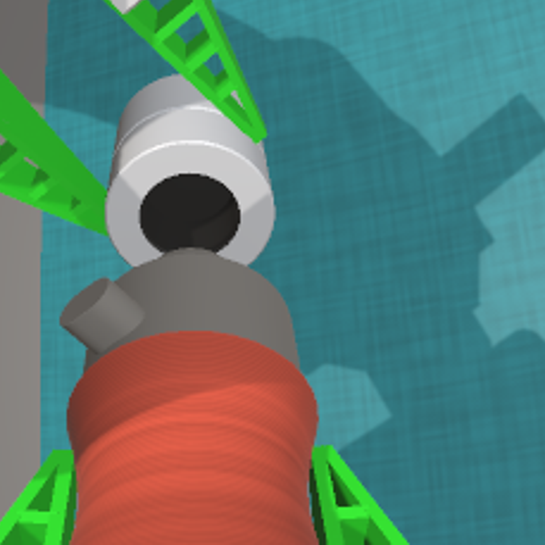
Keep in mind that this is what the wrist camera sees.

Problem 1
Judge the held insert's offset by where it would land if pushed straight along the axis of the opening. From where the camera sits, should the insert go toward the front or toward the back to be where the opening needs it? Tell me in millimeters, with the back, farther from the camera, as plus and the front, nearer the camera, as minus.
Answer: -3 mm

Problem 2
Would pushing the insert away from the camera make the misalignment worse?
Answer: Yes

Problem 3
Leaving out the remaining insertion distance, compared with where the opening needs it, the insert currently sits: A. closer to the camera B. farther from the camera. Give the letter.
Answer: B
